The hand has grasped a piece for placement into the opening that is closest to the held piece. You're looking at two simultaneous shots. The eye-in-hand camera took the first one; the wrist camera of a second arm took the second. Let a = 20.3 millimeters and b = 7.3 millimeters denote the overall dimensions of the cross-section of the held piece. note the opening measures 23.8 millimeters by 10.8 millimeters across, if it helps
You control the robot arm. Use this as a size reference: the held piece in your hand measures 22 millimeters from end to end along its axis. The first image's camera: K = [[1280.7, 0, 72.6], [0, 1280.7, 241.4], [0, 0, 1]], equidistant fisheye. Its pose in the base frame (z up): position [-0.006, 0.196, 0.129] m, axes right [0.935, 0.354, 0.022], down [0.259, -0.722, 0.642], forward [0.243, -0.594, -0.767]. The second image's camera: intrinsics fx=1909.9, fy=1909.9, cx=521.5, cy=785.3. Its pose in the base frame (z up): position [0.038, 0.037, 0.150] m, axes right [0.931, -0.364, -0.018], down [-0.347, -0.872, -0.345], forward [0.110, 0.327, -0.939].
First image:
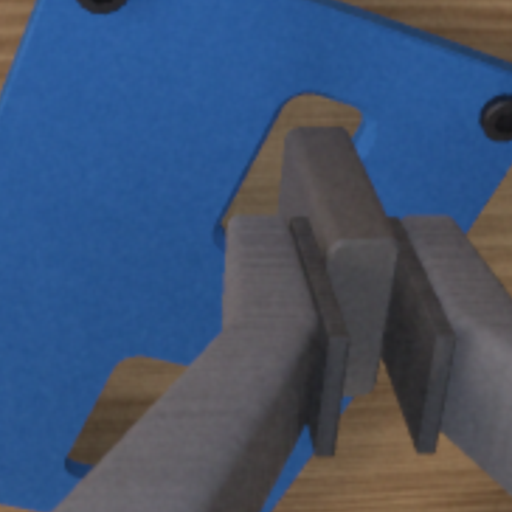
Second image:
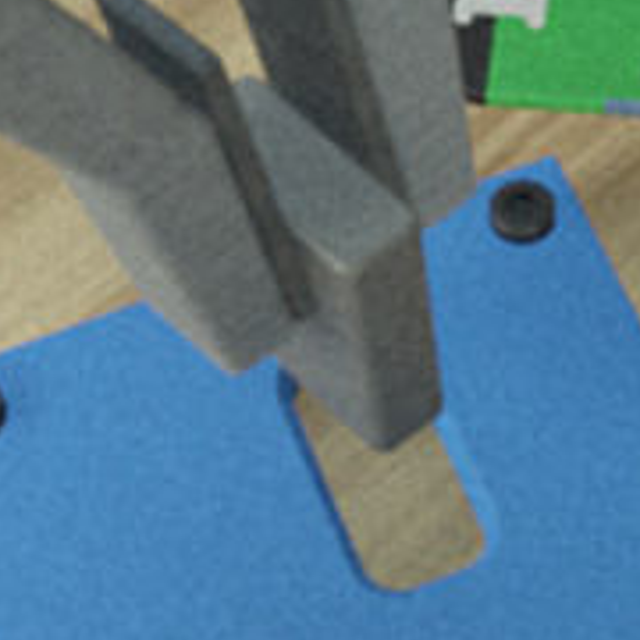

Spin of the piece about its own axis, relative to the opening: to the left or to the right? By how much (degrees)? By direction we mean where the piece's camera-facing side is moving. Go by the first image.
19.5° left
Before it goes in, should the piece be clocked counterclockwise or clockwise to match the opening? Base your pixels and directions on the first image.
clockwise
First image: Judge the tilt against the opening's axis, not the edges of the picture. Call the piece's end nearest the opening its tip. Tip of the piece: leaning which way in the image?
Left
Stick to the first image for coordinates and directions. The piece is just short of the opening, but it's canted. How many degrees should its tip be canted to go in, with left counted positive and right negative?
-3.5°
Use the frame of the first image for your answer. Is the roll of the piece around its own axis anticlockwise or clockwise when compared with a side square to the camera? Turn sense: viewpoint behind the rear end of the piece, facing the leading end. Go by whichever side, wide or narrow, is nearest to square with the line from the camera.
Clockwise
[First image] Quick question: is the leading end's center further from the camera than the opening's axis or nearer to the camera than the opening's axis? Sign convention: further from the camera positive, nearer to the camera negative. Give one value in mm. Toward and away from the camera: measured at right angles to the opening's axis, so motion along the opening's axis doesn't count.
-4.5
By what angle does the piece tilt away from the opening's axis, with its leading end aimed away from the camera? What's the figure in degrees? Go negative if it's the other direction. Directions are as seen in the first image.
+3.8
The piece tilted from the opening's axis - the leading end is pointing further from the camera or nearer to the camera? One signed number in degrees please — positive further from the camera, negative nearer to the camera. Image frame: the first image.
+3.8
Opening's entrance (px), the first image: [293, 183]
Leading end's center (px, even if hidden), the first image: [308, 202]
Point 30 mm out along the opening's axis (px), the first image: [336, 358]
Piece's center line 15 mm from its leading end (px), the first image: [338, 281]
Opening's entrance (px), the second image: [386, 456]
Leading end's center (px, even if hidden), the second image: [337, 362]
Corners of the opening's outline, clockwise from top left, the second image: [279, 367], [394, 325], [497, 549], [377, 594]
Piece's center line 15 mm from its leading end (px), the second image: [310, 236]
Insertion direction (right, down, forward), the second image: [0.02, 0.34, 0.94]
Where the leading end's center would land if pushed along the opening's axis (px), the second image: [349, 423]
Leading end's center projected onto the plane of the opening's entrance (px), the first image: [295, 152]
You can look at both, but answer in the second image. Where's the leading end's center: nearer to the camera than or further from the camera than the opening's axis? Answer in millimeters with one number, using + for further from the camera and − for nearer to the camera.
+3.8
